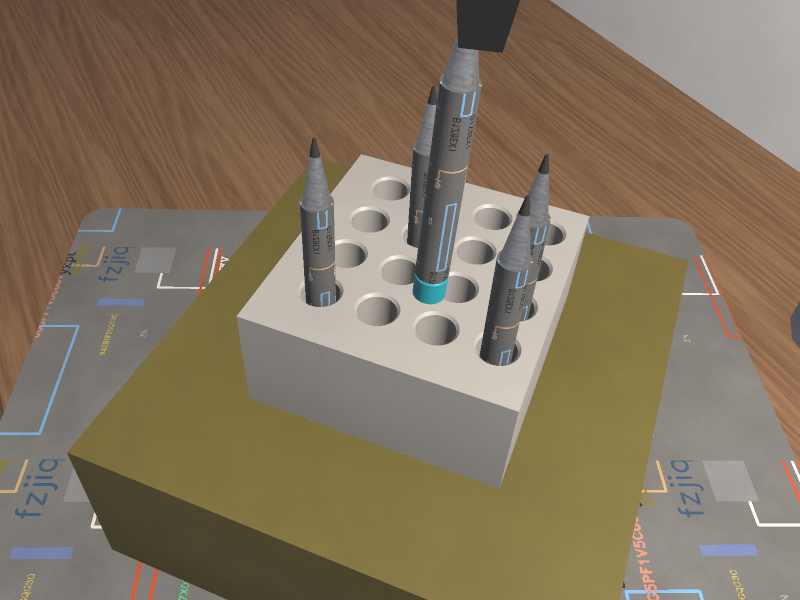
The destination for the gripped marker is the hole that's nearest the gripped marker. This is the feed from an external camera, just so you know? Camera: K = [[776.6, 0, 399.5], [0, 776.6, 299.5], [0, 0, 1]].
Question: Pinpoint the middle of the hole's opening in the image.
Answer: (436, 327)

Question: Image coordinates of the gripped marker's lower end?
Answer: (428, 294)

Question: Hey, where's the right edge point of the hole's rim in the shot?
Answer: (456, 330)

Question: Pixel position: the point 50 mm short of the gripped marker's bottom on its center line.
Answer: (446, 176)

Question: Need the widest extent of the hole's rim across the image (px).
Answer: 41 px

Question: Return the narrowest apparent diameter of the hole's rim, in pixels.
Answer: 30 px

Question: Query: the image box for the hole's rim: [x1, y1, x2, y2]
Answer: [415, 312, 456, 343]

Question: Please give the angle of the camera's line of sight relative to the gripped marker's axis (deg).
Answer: 44 degrees

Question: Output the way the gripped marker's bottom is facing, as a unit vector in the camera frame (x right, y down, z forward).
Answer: [-0.08, 0.68, 0.72]

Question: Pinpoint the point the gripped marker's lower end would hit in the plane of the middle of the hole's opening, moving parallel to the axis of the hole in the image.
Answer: (425, 327)

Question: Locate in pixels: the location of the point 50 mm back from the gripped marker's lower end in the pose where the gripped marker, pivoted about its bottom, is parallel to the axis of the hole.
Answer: (440, 173)

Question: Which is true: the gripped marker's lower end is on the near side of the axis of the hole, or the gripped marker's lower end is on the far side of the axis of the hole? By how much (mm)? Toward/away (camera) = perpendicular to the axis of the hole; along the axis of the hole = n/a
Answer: Near side, 0.5 mm

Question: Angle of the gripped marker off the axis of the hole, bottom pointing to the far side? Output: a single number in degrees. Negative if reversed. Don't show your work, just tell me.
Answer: 1

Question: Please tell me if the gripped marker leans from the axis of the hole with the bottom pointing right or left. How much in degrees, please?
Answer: Left, 2 degrees

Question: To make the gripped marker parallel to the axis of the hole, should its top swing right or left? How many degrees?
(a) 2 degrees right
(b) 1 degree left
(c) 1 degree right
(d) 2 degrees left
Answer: d

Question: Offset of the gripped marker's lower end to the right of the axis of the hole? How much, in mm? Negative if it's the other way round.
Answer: -3.8

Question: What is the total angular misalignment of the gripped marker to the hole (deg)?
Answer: 2 degrees
